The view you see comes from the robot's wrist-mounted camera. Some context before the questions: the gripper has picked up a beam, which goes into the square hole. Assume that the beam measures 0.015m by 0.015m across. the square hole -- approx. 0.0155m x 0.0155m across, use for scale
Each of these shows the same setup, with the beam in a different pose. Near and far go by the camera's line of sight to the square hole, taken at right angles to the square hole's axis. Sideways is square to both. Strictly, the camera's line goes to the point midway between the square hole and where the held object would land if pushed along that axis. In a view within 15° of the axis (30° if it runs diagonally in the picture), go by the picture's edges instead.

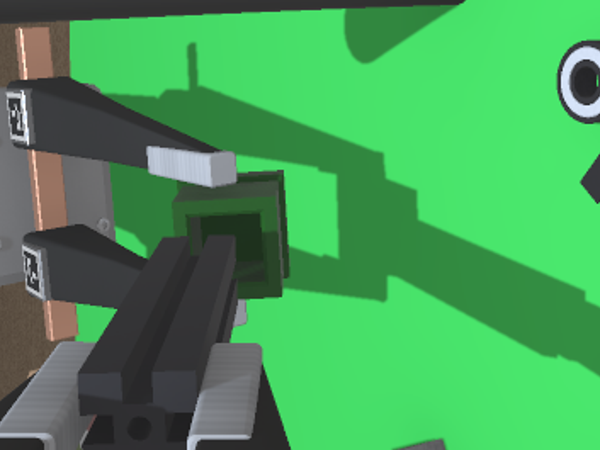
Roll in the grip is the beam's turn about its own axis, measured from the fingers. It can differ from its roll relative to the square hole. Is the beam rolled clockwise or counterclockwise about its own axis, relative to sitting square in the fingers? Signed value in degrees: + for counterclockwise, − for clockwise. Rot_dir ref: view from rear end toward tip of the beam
2.3

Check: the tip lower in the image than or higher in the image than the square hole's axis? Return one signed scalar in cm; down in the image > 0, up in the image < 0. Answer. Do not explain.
0.18

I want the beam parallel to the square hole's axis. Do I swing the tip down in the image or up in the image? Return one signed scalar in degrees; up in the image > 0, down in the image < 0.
0.0

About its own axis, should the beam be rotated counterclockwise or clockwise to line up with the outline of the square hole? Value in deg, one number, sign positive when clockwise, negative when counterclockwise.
-1.6

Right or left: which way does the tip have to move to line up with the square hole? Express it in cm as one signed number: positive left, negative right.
-0.49

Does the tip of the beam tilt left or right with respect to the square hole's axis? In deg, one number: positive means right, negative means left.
0.0
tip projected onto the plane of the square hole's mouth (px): (205, 258)

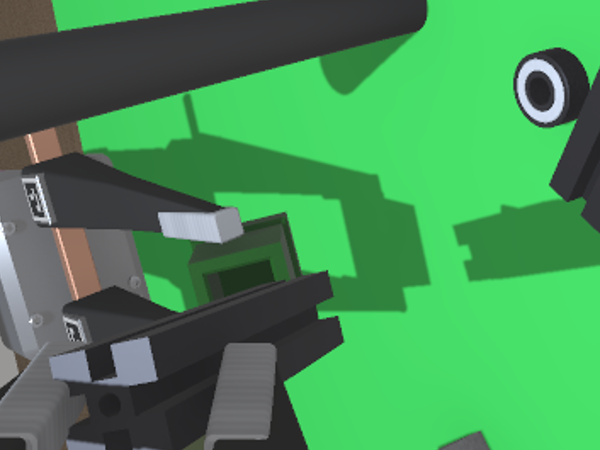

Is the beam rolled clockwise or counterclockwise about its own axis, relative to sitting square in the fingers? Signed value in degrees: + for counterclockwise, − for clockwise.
14.3

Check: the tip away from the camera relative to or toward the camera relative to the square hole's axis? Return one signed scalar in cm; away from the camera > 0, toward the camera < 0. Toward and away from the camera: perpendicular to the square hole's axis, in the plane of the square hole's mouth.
-0.69

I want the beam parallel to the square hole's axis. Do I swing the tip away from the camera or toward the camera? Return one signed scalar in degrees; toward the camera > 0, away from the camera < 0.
6.6

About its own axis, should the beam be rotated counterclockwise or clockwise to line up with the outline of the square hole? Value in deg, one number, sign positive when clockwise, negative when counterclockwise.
1.1

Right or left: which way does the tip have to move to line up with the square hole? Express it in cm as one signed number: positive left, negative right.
1.27

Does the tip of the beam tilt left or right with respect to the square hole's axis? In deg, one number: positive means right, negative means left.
19.5
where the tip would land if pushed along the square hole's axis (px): (301, 275)

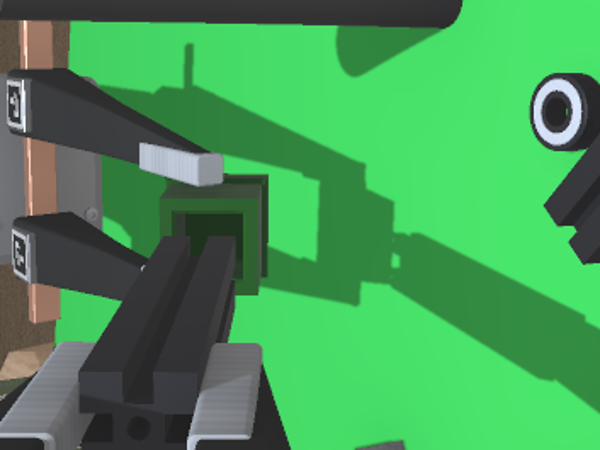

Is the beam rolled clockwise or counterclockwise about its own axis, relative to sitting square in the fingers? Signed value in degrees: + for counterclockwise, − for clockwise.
0.0

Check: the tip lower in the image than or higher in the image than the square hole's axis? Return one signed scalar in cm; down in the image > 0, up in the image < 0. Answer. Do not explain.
0.00

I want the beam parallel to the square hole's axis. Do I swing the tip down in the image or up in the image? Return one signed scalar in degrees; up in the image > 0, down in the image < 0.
0.0

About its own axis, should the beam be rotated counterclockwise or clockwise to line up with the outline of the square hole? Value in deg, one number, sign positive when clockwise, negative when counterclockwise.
0.0

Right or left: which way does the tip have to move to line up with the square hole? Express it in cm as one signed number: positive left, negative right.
0.00

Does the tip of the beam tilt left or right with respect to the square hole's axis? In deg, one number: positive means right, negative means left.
0.0
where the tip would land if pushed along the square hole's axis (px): (209, 247)

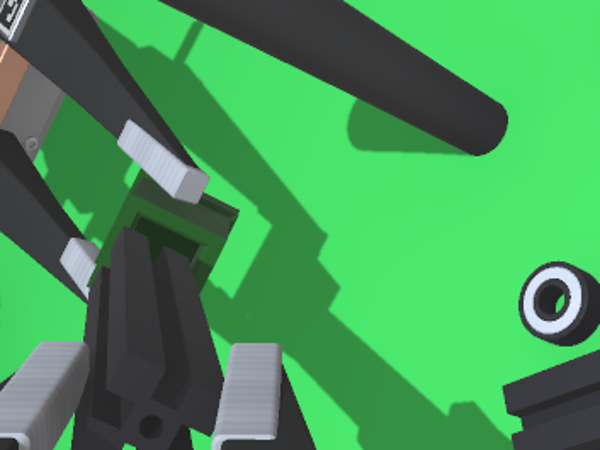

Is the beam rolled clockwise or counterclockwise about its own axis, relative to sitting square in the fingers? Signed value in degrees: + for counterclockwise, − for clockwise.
-29.0

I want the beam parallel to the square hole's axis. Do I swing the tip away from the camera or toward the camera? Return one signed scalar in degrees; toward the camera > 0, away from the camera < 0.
4.5

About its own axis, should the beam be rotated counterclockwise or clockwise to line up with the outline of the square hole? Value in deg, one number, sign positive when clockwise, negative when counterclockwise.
-2.6

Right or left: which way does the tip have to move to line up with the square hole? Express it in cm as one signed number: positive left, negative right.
-0.27

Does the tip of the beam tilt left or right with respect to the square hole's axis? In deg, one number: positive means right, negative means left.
-7.2
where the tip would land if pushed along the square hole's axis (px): (143, 262)

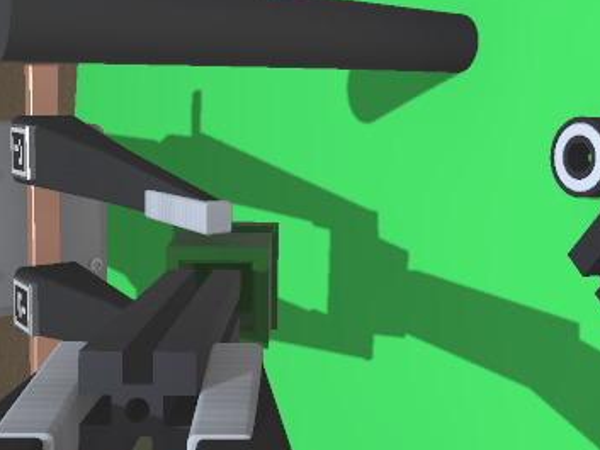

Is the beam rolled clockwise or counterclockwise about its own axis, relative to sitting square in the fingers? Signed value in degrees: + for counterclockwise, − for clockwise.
0.0

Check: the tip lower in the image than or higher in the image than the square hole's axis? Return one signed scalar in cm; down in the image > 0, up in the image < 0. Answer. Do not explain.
-0.15

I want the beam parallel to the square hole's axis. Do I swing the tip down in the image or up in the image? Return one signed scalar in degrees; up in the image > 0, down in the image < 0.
3.9

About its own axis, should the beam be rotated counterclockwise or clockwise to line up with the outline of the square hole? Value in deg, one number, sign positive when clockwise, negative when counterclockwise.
0.0

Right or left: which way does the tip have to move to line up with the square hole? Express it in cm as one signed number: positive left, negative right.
-0.16

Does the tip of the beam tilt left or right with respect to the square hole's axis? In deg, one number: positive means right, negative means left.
0.4
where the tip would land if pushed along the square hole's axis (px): (209, 291)

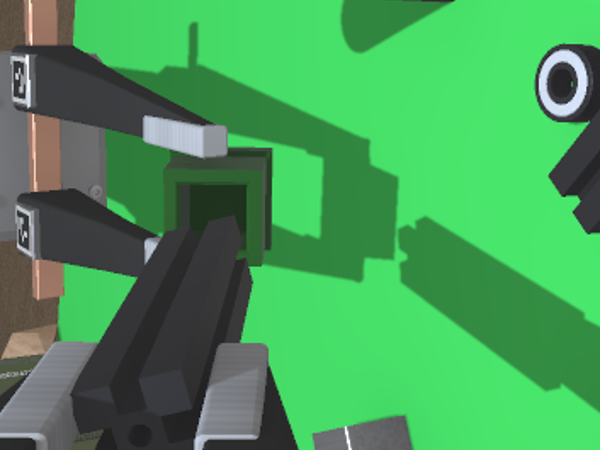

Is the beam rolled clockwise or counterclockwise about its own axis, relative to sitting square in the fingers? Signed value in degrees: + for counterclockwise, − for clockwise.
14.8

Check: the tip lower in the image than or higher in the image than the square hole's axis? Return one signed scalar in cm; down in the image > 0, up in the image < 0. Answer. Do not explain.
0.33

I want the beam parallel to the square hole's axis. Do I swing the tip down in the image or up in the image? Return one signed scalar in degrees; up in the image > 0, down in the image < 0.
-2.5

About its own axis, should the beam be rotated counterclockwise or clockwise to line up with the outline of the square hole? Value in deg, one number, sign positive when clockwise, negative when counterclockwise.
15.1

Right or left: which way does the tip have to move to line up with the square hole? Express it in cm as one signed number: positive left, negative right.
0.12

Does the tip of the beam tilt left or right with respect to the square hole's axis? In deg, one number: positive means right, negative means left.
1.1
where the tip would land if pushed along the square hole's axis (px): (218, 232)

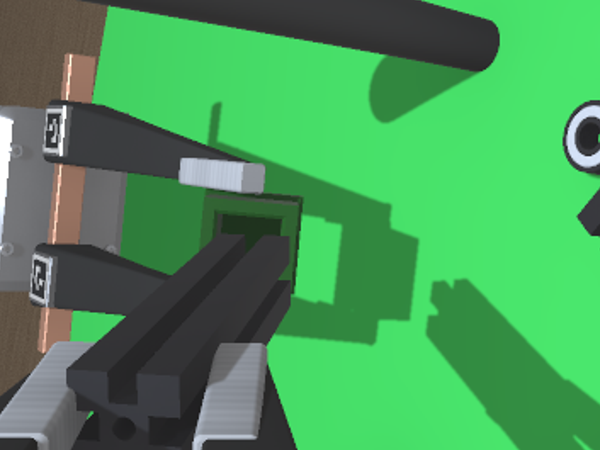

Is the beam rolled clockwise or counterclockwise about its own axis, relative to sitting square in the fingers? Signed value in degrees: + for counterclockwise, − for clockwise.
0.8

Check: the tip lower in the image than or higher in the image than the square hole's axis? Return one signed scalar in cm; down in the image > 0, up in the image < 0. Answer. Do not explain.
0.17

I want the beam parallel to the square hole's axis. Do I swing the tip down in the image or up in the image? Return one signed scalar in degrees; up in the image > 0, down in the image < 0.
-8.6

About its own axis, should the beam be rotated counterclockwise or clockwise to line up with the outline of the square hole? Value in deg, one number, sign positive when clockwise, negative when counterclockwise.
4.9

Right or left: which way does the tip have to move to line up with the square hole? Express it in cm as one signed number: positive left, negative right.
0.27

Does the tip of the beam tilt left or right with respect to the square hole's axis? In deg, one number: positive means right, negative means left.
10.7
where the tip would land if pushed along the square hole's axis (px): (258, 255)

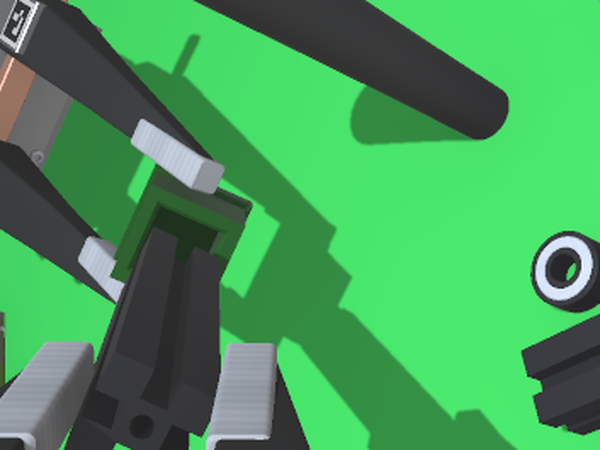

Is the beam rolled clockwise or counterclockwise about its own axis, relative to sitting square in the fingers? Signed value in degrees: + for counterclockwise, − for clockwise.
-27.1

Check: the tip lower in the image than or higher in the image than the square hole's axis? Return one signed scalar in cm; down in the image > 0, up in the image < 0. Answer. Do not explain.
0.17

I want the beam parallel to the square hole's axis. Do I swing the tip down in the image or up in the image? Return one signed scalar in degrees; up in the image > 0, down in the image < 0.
-0.5

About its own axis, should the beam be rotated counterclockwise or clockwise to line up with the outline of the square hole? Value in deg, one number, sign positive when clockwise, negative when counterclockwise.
-2.6

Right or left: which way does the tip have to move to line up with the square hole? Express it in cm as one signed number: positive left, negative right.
-0.07

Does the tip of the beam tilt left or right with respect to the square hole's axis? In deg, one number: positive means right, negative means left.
-1.3
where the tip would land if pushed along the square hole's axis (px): (174, 259)
